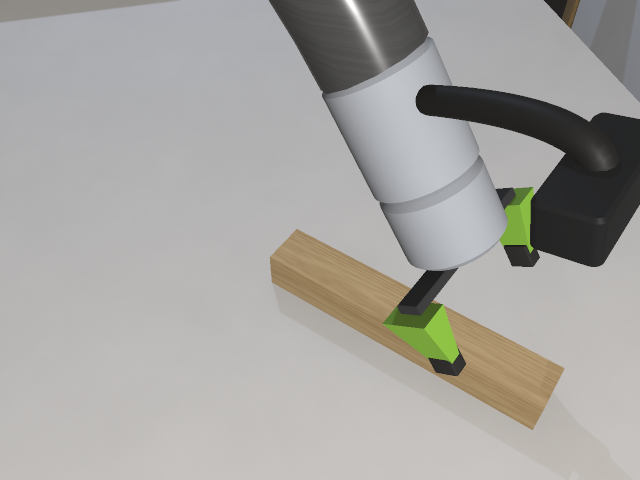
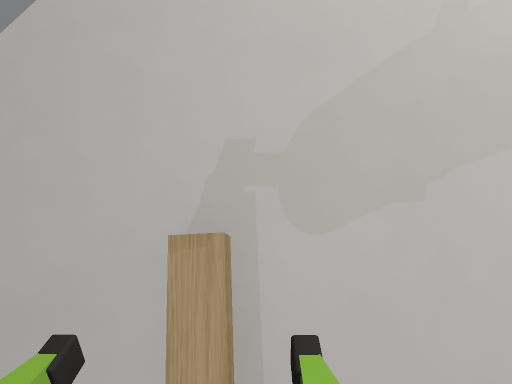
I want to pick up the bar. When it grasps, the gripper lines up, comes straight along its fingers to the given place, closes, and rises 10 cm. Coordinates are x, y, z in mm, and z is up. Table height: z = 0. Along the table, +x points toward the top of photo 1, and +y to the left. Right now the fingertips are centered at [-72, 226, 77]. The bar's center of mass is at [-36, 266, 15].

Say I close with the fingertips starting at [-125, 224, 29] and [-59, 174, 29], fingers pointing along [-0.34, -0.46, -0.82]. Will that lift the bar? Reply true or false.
true
